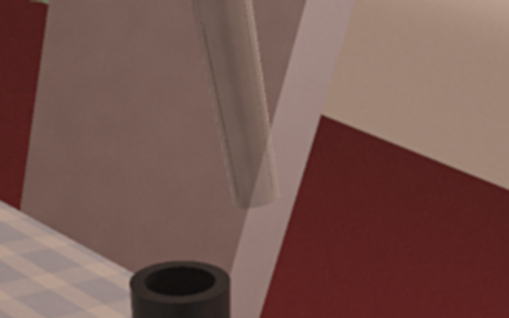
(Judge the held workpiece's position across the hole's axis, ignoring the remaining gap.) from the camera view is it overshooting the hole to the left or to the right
to the right
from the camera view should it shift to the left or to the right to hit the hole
to the left
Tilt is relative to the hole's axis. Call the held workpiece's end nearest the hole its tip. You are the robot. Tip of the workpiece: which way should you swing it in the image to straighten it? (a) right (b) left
b
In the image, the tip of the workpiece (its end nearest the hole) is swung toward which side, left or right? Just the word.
right
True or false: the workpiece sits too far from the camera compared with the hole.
True
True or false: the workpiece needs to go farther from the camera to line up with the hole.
False
